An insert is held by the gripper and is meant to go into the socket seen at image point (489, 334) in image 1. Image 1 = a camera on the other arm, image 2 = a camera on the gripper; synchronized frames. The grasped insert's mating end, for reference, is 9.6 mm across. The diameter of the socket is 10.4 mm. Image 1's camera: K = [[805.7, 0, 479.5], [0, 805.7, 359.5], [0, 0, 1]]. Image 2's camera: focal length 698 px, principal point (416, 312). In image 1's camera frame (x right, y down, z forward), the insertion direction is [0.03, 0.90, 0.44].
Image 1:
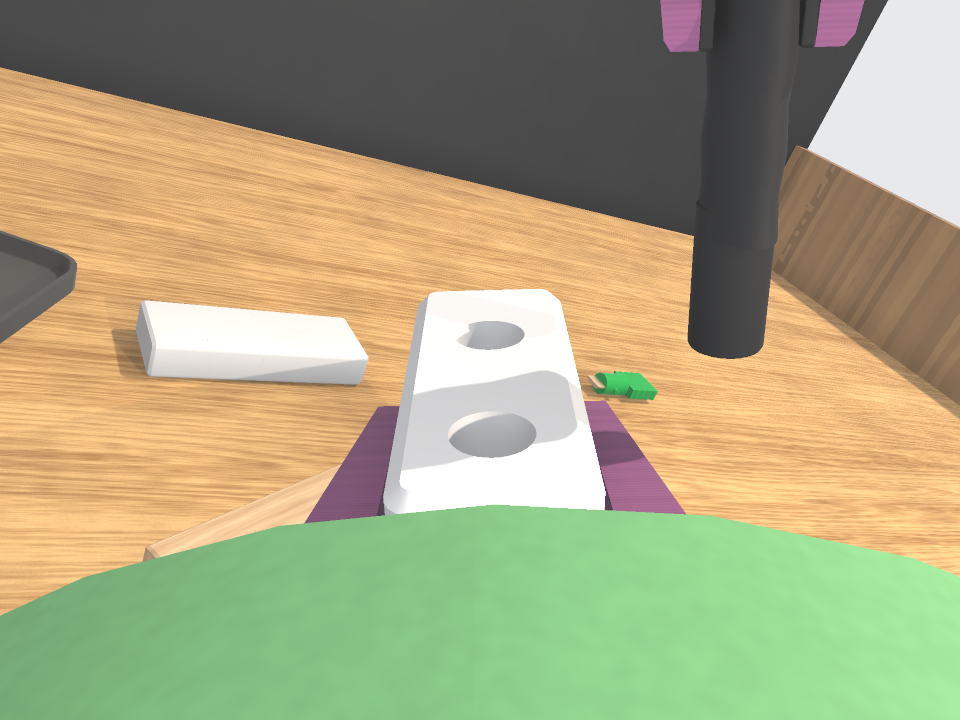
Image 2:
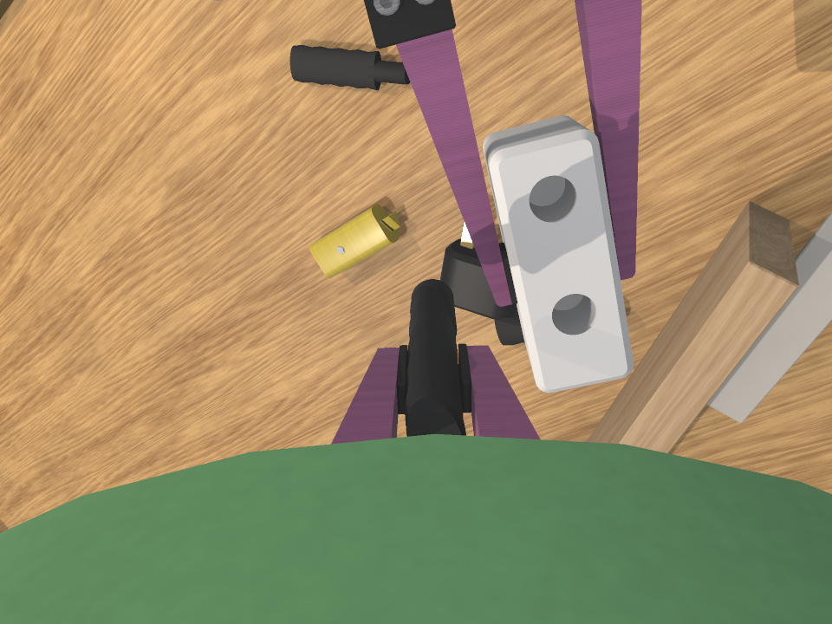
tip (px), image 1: (724, 343)
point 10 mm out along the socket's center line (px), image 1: (487, 271)
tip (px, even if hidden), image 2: (432, 298)
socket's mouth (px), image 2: (574, 314)
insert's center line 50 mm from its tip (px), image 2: (435, 407)
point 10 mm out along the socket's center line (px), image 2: (582, 331)
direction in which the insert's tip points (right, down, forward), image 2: [0.01, -0.37, 0.93]
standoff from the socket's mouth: 3.7 mm
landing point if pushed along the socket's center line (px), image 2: (432, 292)
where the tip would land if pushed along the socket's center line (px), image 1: (721, 368)
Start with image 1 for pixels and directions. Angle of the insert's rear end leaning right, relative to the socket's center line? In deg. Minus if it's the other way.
-1
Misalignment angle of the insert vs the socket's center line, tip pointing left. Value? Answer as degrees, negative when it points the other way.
-1
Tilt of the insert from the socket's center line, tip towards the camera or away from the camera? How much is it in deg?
0 deg
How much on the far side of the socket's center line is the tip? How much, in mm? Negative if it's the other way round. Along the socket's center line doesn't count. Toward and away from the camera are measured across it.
-8.3
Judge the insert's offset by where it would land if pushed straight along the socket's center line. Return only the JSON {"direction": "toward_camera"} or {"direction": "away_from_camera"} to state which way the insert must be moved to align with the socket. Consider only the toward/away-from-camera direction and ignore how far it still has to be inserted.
{"direction": "away_from_camera"}
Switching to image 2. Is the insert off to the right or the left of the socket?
It's off to the left.
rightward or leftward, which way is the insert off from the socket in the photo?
leftward
